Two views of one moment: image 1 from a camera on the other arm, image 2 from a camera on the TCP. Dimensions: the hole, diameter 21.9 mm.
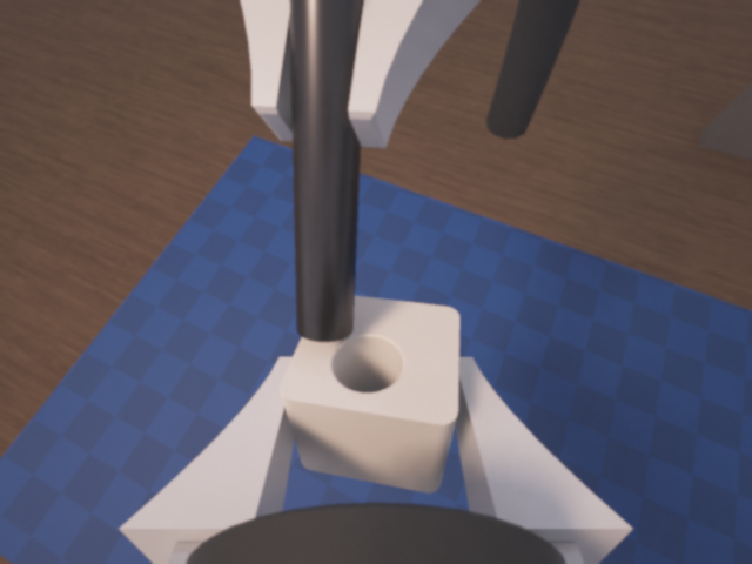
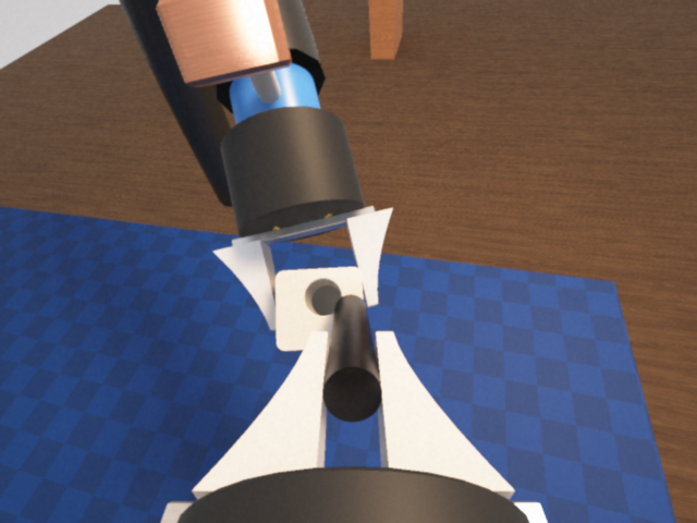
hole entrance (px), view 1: (368, 361)
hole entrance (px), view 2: (322, 297)
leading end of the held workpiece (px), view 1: (325, 328)
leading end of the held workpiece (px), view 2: (350, 310)
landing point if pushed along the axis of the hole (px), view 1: (326, 334)
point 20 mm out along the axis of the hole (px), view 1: (366, 315)
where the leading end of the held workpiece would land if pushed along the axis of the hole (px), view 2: (350, 310)

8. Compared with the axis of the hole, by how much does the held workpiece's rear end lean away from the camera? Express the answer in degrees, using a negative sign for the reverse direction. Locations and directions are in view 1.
18

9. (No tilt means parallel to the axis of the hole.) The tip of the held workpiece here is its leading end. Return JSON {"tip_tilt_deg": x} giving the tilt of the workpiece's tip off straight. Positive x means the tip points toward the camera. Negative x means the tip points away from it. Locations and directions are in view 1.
{"tip_tilt_deg": 18}
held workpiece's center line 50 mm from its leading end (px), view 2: (351, 344)

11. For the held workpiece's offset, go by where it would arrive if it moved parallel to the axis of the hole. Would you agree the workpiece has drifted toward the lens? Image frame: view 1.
No

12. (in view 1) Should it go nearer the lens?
Yes

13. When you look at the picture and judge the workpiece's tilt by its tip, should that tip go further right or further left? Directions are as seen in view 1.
The tip should go further right.

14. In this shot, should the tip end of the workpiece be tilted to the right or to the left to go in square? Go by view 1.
It should be tilted to the right.
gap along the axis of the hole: 3.2 mm
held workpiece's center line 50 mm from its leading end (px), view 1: (326, 170)

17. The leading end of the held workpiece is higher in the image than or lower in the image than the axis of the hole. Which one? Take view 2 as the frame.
lower

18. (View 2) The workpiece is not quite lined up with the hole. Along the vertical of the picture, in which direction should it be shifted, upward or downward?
Upward

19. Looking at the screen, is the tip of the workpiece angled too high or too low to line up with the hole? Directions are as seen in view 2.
Too high

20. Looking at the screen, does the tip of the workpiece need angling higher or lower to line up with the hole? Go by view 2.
Lower
